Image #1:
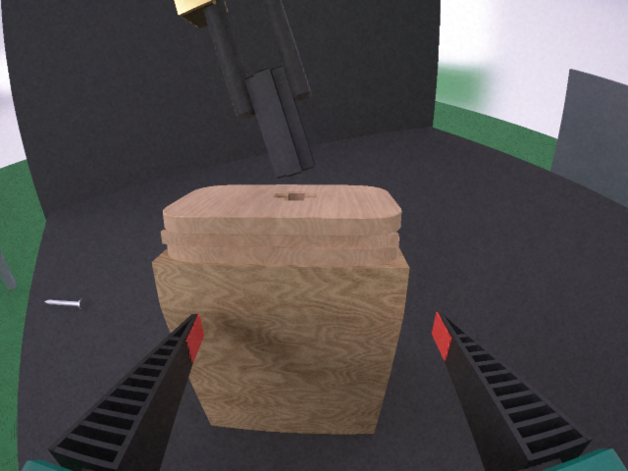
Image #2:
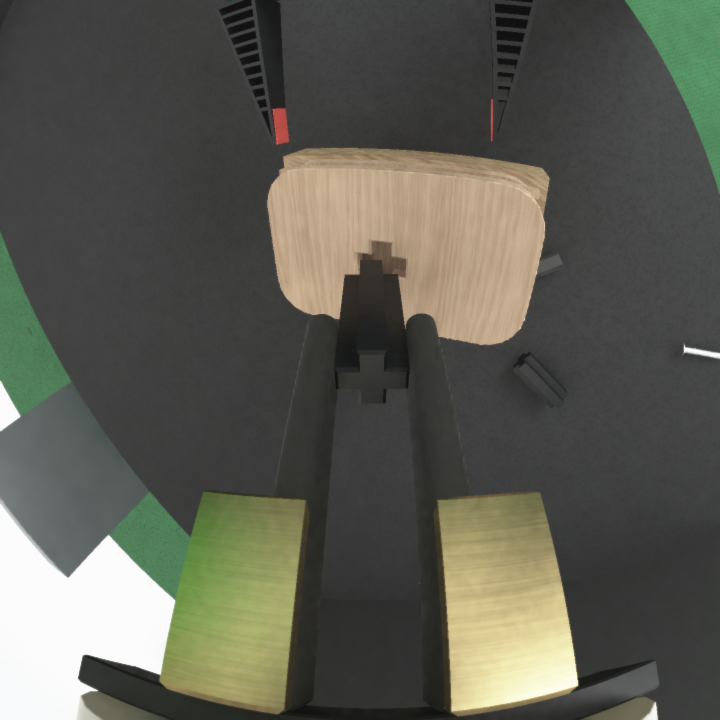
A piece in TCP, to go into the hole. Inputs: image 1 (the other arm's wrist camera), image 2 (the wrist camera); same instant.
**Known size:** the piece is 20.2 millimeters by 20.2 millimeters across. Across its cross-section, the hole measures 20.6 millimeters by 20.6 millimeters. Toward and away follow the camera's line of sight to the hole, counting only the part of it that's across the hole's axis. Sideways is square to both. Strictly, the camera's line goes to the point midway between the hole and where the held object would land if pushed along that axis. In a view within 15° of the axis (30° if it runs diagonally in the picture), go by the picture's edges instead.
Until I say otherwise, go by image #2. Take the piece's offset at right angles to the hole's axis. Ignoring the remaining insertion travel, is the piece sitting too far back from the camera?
Yes.

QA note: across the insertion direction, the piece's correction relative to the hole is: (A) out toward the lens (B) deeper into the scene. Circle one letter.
A

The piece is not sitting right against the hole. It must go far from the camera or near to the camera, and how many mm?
Near to the camera, by 1.6 mm.

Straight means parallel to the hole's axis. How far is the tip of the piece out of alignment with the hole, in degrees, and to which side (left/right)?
15.3 degrees, left

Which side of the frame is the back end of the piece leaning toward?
Right
